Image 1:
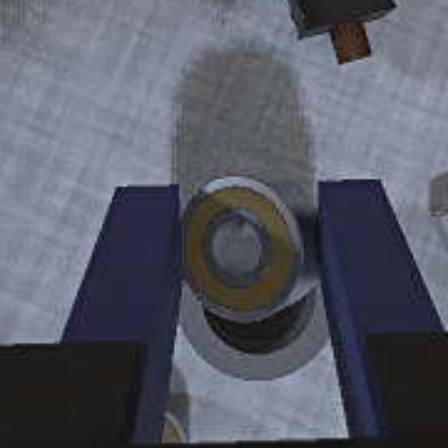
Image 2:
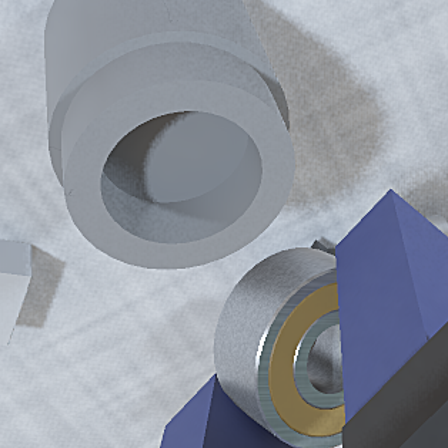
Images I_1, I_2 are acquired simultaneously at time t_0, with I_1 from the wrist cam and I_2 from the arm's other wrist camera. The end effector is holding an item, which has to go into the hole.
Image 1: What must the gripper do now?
Tilt the item's rear end 29° to the right, pivoting on its leading end. Shift the item 1 mm to the right and 15 mm toward the bottom of the picture. Then slide it straight in.
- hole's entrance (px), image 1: [258, 293]
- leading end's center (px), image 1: [263, 239]
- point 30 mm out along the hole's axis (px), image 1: [269, 326]
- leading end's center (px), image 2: [291, 333]
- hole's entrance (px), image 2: [183, 179]
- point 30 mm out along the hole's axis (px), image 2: [214, 307]
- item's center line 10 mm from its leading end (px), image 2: [330, 355]
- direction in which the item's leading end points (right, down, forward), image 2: [-0.56, -0.09, 0.82]
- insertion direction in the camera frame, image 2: [-0.26, -0.49, 0.83]
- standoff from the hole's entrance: 27 mm
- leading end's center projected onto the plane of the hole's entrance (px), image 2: [253, 219]
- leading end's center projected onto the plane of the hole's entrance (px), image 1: [255, 224]
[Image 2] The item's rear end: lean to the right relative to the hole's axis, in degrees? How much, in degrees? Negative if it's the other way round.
+23
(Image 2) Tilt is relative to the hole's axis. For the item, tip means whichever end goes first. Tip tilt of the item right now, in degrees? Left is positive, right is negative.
+23°
